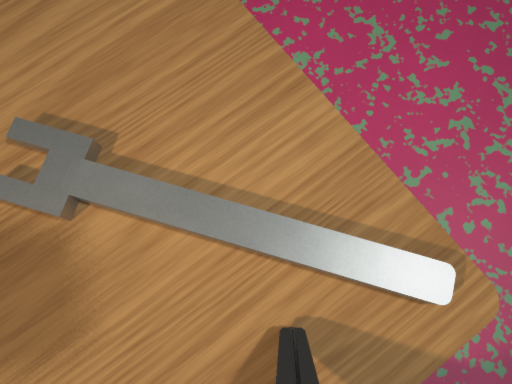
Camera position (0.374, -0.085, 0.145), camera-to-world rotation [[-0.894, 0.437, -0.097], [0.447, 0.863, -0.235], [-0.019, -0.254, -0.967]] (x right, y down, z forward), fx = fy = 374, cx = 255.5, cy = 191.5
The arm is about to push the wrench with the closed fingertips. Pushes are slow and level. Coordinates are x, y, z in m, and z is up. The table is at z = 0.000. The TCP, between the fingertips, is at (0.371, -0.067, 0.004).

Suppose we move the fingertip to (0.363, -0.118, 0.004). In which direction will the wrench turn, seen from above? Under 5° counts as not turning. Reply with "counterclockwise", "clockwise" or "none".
counterclockwise
